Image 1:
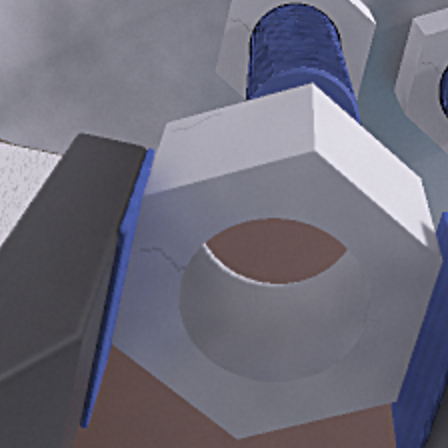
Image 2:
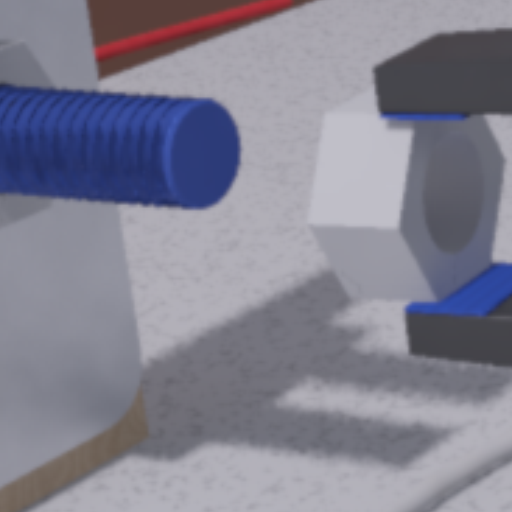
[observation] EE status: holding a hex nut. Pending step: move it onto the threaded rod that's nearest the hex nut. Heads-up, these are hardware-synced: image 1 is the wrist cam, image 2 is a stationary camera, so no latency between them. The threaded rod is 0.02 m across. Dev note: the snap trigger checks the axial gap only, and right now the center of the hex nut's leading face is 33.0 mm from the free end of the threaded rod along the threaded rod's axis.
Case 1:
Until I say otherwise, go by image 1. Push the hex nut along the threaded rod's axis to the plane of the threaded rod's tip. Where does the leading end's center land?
(277, 122)
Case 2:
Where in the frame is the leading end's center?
(277, 214)
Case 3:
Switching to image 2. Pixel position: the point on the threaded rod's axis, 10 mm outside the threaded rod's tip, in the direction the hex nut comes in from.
(251, 158)
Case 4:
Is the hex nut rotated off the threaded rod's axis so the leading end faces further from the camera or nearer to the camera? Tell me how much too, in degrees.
6 degrees nearer
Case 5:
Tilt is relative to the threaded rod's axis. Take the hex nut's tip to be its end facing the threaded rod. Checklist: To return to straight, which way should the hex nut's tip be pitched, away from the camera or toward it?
The tip should be pitched 6° away from the camera.
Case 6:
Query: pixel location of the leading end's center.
(364, 189)
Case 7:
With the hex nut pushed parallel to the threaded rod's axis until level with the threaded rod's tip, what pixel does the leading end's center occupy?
(211, 176)
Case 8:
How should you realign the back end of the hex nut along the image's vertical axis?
Tilt it down
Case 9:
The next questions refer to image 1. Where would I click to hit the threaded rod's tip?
(302, 125)
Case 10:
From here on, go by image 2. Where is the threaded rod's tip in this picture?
(206, 154)
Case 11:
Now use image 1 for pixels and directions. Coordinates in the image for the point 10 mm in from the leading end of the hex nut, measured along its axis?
(275, 262)
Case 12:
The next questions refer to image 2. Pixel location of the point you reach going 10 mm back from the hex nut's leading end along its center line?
(417, 191)
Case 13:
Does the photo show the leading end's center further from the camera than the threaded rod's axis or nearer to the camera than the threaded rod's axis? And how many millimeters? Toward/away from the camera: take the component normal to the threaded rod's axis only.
1.8 mm further
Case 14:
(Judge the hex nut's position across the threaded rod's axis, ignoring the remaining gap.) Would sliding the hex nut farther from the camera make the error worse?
Yes
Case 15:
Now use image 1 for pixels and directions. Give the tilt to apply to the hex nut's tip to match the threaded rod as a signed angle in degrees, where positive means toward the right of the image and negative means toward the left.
-2°
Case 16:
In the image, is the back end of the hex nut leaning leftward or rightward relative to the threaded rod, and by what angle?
Leftward, 2°
